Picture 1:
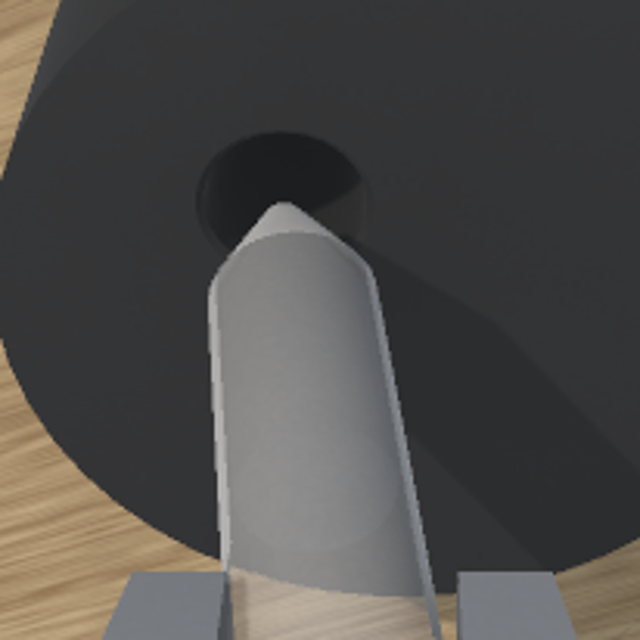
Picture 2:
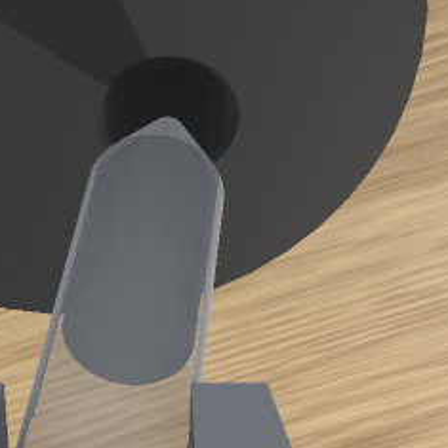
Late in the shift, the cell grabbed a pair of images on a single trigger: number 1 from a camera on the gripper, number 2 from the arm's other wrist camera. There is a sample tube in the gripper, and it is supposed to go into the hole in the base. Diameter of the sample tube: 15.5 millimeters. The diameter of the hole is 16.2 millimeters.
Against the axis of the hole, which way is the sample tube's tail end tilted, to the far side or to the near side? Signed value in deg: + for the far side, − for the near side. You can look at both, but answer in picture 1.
-2
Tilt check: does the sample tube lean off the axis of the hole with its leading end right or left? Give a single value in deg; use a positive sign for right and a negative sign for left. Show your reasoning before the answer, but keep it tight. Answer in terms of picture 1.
Leading end at (283, 219)
50 mm back along its center line: (327, 583)
If it were straight, that would be at (249, 593)
The difference has a component of 75.9 px right
At about 13.41 px/mm, that's 75.9 / 13.41 = 5.7 mm
Its tail end leans asin(5.7 / 50) = 7° that way, so its leading end points left
Answer: -7
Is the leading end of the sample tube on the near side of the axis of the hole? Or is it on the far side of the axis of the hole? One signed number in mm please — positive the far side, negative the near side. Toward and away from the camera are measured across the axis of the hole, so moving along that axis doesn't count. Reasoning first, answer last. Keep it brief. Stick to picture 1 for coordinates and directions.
Picture 1: leading end at (283, 219), hole at (285, 207)
Picture 2: leading end at (167, 130), hole at (167, 117)
Let g be the gap along the axis, d the offset away from picture 1's camera, and s the offset to the right in picture 1
s ≈ 0.0 mm
In picture 1 it looks 1.3 mm out along the axis: 0.55 g + 0.83 d = 1.3
In picture 2 it looks 1.6 mm out along the axis: 0.49 g - 0.86 d - 0.13 s = 1.6
Solving: g = 2.8 mm, d = -0.3 mm
Answer: -0.3
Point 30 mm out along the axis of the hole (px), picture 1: (267, 401)
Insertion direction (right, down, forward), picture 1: [0.00, -0.60, 0.80]
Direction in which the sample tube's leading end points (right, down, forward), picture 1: [-0.12, -0.59, 0.80]
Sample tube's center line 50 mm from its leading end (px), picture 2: (114, 403)
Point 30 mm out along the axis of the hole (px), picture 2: (172, 257)
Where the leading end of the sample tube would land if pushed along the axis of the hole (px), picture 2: (167, 119)
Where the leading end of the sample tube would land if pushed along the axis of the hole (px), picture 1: (284, 204)
